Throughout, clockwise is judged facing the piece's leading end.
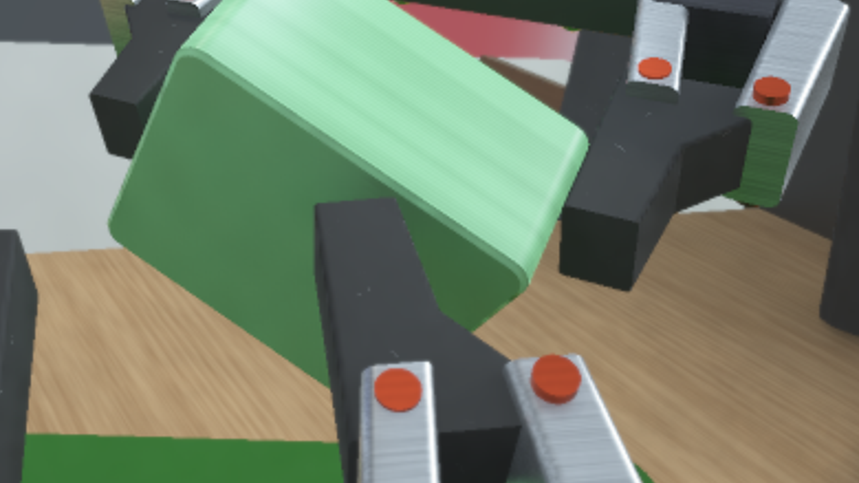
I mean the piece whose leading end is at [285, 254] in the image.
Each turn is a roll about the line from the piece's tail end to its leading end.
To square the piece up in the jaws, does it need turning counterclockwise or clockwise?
Counterclockwise

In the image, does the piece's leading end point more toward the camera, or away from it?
Toward

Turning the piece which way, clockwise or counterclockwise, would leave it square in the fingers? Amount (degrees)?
31° counterclockwise
